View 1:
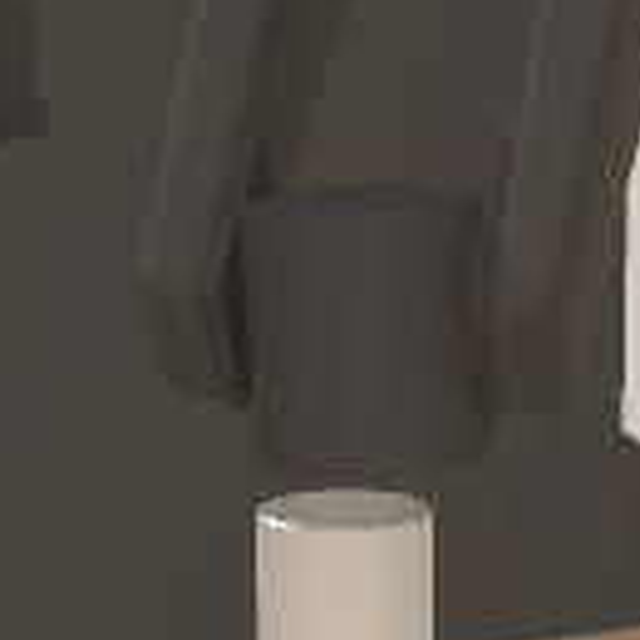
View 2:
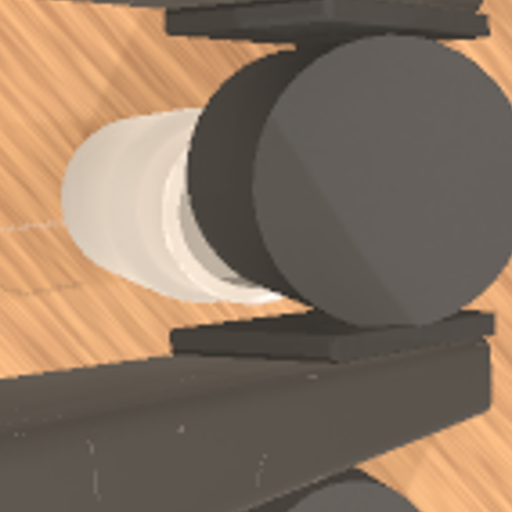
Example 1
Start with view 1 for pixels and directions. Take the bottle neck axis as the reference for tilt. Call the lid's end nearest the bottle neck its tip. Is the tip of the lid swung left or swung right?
It's swung right.
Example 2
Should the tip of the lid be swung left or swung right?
It should be swung left.
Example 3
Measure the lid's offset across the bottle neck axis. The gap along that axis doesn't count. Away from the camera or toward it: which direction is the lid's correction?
Away from the camera.
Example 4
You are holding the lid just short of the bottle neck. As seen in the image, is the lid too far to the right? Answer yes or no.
Yes
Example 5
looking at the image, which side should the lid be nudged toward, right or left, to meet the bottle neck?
left
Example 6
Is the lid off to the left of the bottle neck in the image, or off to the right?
It's off to the right.
